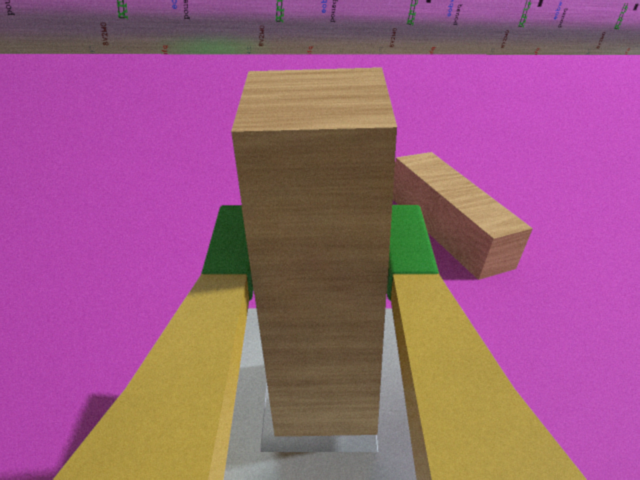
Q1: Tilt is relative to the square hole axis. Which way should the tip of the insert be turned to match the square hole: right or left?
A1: Left
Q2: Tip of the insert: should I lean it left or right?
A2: Left.
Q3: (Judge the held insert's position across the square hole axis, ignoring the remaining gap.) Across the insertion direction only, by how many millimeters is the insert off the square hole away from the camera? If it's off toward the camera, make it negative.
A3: +1.2 mm
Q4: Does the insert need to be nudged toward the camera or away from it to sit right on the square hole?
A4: Toward it
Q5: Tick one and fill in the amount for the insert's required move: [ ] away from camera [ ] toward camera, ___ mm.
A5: Toward camera, 1.2 mm
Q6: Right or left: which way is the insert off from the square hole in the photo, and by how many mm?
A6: Right, 1.7 mm
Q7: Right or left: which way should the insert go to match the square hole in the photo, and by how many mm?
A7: Left, 1.7 mm
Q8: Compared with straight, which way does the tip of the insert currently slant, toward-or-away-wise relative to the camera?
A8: Away from the camera
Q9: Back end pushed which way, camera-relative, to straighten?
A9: Away from the camera.
